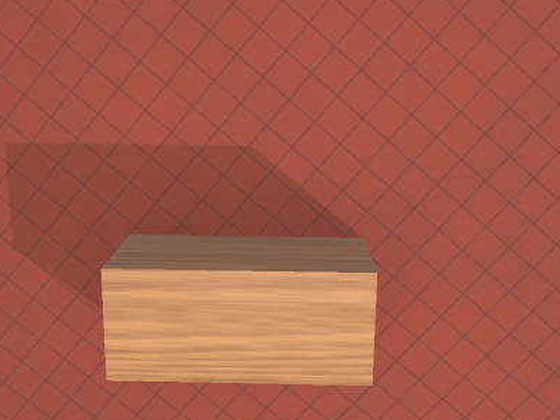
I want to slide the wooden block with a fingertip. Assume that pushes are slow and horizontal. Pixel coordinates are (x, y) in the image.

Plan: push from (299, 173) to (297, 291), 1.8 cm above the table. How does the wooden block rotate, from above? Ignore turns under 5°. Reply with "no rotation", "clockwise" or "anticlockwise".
clockwise
